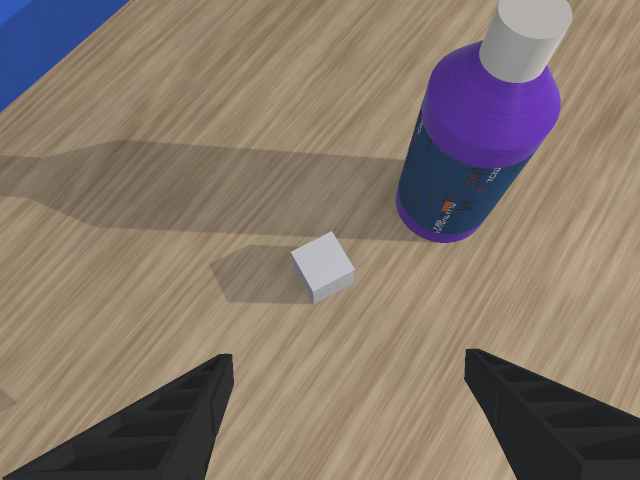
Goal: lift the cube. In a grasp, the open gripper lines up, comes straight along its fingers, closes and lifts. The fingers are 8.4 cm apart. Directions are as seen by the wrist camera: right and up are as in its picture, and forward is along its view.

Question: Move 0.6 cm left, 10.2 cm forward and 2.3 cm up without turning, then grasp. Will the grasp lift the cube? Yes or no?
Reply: No

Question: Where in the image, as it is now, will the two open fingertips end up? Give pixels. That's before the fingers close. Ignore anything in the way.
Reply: (255, 281) and (400, 278)

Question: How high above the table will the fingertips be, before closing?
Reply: 3.1 cm

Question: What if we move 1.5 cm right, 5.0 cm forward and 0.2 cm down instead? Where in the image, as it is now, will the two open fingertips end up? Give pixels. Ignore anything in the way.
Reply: (284, 344) and (463, 341)
